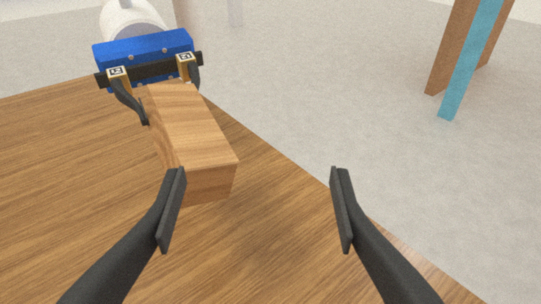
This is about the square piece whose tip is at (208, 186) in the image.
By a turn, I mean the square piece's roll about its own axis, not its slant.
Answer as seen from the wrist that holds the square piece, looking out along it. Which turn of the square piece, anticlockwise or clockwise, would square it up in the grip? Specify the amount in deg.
14.8° clockwise
